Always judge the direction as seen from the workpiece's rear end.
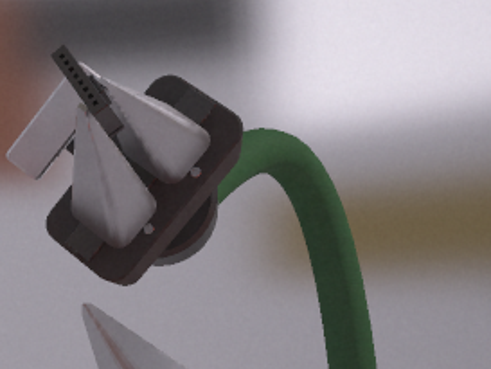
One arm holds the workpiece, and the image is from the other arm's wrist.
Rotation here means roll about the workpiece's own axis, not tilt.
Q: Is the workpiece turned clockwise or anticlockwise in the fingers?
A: Anticlockwise
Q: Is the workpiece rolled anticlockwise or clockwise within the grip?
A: Anticlockwise
